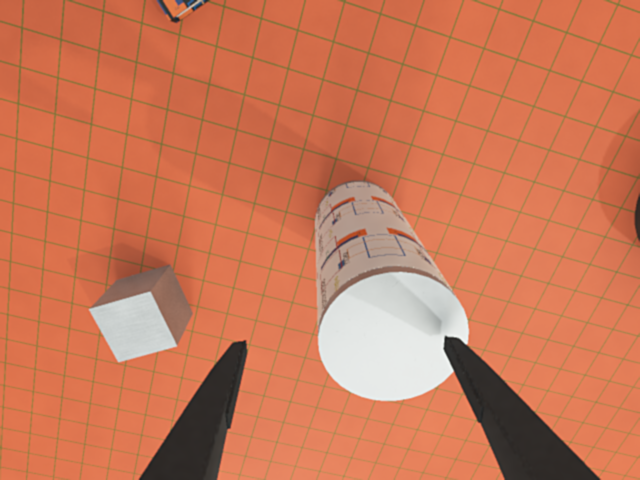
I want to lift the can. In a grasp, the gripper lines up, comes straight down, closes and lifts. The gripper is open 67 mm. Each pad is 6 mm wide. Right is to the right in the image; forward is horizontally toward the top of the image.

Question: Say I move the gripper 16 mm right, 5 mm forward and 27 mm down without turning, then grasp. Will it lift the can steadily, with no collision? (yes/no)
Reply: yes

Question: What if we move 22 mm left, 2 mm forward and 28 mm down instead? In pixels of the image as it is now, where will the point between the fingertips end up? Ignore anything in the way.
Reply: [285, 300]

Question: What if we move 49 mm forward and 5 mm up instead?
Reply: [350, 211]

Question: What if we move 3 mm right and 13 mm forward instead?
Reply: [356, 311]

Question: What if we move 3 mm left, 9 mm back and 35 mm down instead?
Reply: [330, 314]
